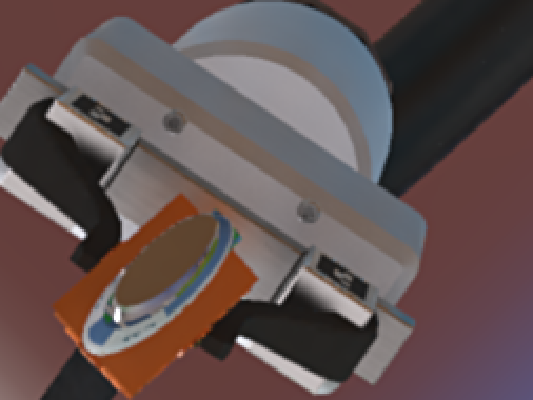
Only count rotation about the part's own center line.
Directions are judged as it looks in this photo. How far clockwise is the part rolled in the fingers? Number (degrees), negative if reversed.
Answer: 14
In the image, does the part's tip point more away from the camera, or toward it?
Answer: Toward
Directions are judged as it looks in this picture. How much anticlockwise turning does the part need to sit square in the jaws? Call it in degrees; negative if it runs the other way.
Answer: 14
